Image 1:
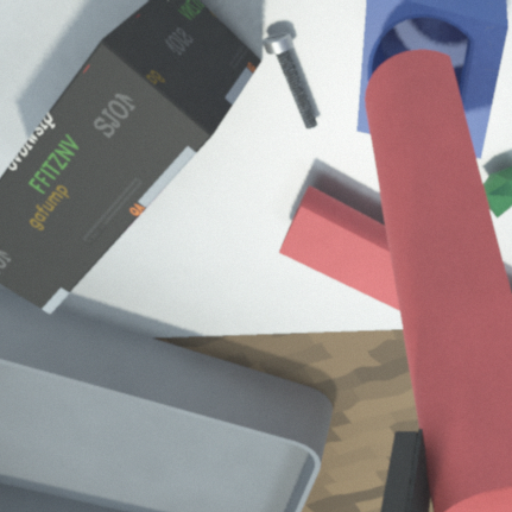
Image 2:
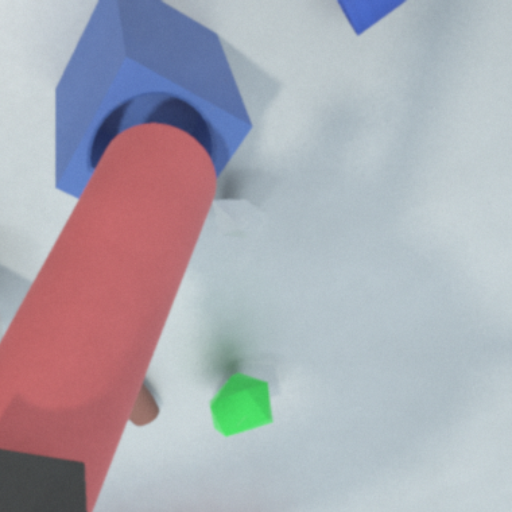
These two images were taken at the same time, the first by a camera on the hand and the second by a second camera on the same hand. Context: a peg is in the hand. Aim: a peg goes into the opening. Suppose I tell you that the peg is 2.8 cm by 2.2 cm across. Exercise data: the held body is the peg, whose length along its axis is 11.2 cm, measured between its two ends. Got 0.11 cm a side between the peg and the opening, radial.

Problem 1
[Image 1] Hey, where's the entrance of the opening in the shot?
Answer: [428, 81]

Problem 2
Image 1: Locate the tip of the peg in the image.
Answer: [421, 101]

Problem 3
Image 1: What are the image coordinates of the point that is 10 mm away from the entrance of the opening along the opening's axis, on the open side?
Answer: [426, 95]

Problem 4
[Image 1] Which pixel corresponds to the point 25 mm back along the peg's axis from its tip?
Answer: [436, 172]

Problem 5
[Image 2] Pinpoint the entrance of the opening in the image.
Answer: [151, 158]

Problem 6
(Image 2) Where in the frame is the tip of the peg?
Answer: [157, 180]

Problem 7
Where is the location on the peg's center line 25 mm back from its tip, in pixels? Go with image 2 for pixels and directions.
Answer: [127, 244]

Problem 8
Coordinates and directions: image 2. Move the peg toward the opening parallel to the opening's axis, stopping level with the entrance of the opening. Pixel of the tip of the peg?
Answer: [152, 153]

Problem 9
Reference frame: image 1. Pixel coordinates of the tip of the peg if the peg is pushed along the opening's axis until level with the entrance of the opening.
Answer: [424, 81]

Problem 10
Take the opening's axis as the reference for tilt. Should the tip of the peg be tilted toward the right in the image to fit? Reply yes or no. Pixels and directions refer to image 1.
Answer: yes

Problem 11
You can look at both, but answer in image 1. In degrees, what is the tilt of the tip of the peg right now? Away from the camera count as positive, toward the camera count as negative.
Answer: -15°

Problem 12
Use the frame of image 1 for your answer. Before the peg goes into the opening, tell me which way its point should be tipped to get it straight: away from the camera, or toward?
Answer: Away

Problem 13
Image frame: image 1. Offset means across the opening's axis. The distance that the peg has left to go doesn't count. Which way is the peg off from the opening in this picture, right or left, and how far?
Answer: Left, 1 mm

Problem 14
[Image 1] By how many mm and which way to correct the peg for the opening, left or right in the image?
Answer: 1 mm right

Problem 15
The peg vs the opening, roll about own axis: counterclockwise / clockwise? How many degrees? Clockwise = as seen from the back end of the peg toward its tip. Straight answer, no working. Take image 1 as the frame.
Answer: 14° counterclockwise

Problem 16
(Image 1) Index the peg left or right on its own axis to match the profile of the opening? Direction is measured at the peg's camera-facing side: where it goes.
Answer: right
